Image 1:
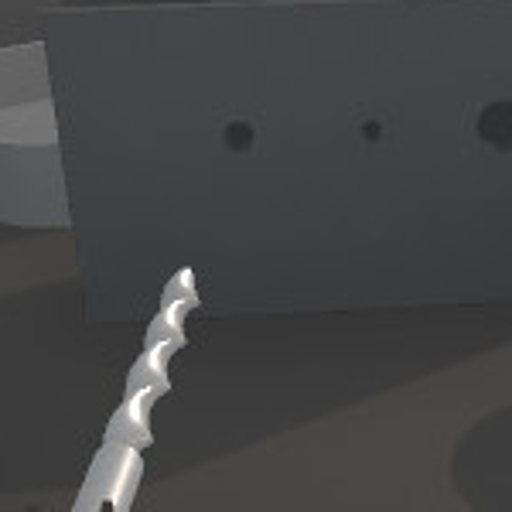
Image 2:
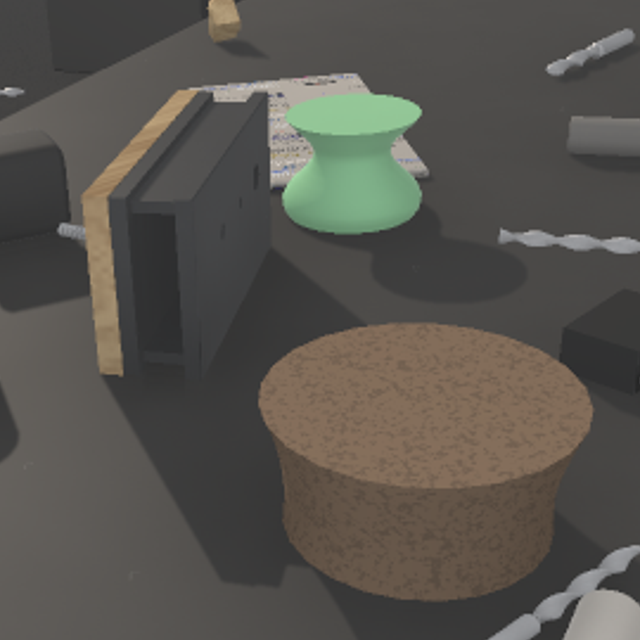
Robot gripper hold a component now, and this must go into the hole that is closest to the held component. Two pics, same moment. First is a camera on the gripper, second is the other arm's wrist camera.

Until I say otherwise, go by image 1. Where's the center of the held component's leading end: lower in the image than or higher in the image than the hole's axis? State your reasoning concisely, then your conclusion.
Leading end at (187, 284), hole at (239, 137)
Gap along the axis ≈ 65.0 mm
Pushed straight in, it lands at (229, 120)
Its miss has a component of 17.1 px toward the top of the picture
Scale that way ≈ 6.89 px/mm
Offset = 17.1 / 6.89 = 2.5 mm
Answer: higher
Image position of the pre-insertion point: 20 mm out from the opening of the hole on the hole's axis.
(230, 176)
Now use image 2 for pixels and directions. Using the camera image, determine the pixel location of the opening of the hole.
(222, 231)
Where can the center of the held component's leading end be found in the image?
(499, 236)
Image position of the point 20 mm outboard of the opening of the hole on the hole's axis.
(303, 235)
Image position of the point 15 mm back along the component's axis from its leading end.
(570, 241)
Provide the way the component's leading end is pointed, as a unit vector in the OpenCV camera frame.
[-0.93, -0.12, 0.36]
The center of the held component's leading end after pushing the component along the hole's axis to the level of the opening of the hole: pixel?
(221, 224)
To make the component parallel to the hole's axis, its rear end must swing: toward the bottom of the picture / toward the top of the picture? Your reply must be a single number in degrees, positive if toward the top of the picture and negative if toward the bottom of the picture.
2
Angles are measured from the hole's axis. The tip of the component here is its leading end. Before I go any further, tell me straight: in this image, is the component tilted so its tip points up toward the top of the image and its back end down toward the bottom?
Yes
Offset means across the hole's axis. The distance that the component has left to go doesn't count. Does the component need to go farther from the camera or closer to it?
Farther from the camera, by 2.0 mm.
